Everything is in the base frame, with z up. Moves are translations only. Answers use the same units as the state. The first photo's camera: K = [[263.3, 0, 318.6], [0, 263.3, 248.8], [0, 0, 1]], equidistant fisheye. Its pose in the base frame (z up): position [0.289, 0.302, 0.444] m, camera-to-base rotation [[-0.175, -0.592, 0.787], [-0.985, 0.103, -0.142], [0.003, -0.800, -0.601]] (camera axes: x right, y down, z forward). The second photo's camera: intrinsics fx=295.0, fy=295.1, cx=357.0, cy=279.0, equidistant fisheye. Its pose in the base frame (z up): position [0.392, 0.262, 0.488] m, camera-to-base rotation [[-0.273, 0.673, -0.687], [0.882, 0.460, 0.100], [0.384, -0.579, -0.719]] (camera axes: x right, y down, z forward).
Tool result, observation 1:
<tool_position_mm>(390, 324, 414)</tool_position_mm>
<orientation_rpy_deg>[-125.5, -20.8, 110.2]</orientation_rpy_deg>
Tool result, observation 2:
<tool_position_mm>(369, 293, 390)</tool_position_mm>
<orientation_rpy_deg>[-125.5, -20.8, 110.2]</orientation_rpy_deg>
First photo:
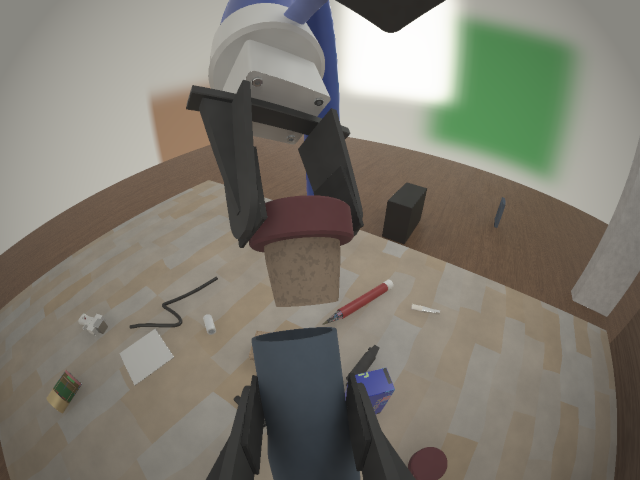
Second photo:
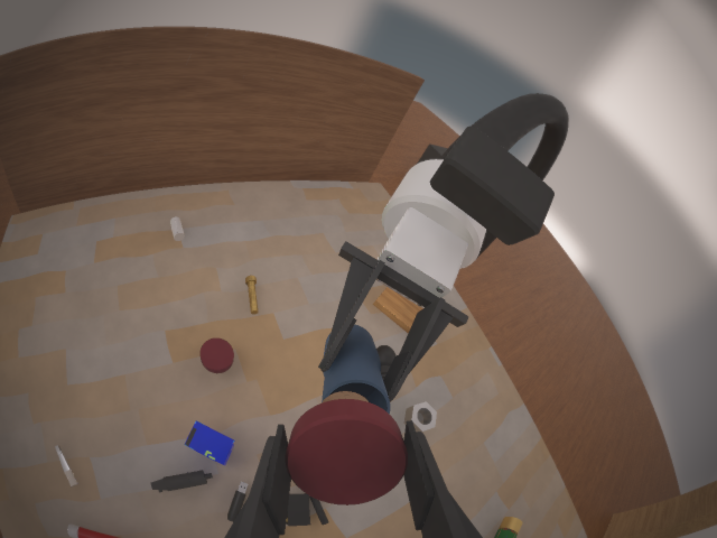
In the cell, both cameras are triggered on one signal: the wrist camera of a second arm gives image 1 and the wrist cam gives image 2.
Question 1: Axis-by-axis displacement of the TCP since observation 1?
(-21, -31, -24)
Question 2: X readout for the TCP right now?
369 mm
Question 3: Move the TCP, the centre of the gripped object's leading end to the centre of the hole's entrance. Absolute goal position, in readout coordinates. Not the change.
(362, 299, 382)
